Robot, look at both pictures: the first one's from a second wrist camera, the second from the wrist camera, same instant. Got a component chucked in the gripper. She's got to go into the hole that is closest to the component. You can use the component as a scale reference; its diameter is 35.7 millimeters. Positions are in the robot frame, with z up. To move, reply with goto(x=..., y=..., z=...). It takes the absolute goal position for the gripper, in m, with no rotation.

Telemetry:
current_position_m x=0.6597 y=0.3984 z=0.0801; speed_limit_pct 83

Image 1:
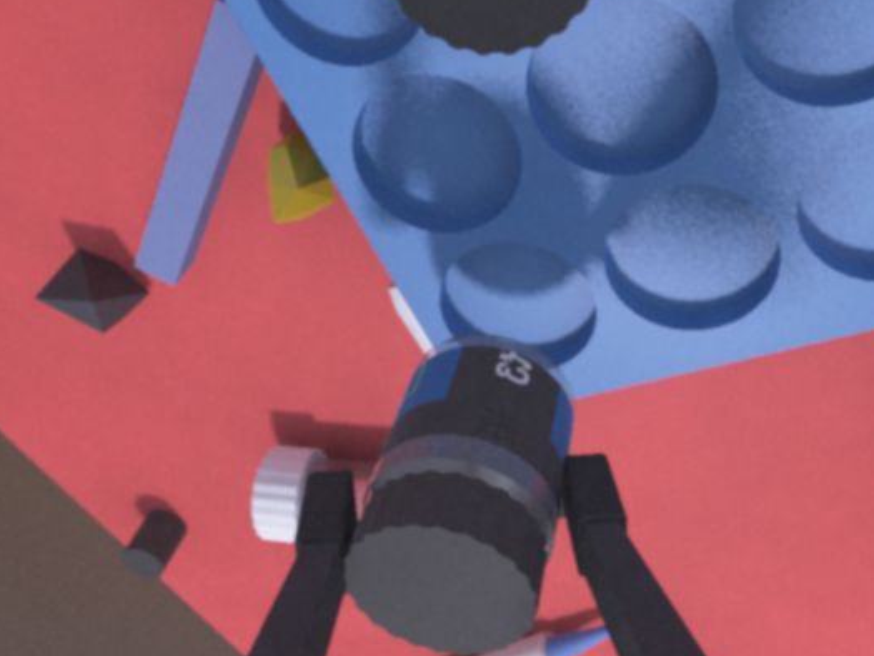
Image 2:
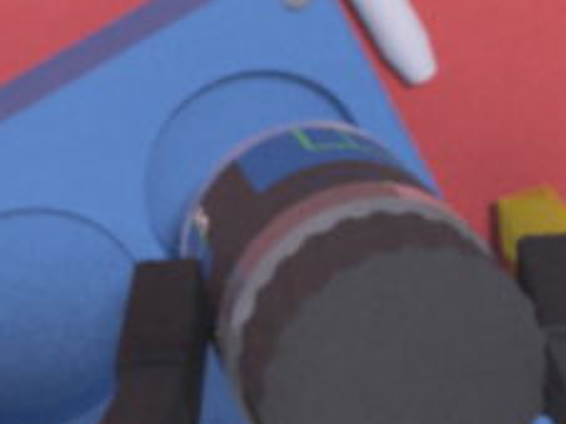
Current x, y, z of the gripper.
x=0.6597 y=0.3984 z=0.0801
